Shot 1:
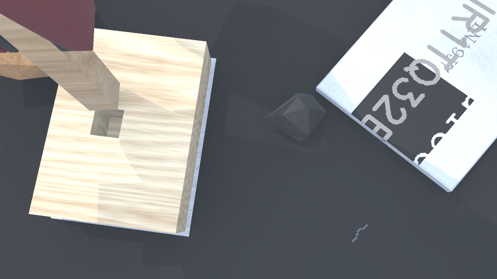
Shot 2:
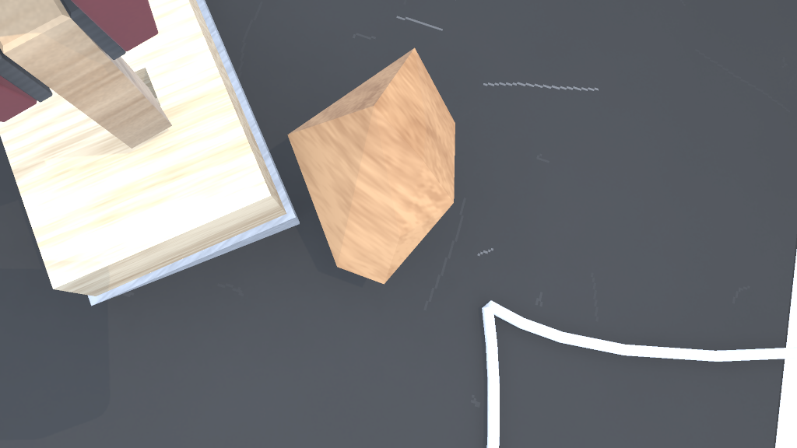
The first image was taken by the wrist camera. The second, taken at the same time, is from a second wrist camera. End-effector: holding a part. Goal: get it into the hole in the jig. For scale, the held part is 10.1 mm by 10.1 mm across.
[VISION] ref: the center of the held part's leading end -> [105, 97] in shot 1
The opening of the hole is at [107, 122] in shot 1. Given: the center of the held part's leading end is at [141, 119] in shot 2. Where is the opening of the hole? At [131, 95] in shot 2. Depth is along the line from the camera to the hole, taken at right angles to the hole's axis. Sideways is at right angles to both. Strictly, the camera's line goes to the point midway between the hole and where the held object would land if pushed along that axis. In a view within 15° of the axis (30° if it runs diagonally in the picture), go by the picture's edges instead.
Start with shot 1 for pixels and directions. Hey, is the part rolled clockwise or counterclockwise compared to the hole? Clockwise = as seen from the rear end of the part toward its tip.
counterclockwise
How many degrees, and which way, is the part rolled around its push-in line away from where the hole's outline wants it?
8.7° counterclockwise.
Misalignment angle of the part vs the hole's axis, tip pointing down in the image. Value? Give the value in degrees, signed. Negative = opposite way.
+6.4
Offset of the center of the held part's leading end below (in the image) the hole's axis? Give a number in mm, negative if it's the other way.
-8.2
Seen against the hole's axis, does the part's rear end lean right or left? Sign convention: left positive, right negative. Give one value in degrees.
+2.7
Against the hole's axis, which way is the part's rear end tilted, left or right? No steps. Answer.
left
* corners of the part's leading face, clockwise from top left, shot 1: [94, 86], [118, 85], [116, 108], [92, 109]
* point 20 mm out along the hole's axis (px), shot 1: [84, 107]
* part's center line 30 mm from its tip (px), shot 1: [64, 55]
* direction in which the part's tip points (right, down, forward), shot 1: [0.05, 0.30, 0.95]
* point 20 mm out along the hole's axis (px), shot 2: [90, 56]
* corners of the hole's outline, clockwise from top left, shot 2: [102, 84], [145, 67], [160, 106], [117, 123]
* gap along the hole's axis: 3.6 mm
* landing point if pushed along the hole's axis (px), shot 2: [147, 124]
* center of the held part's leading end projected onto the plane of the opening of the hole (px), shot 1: [109, 100]
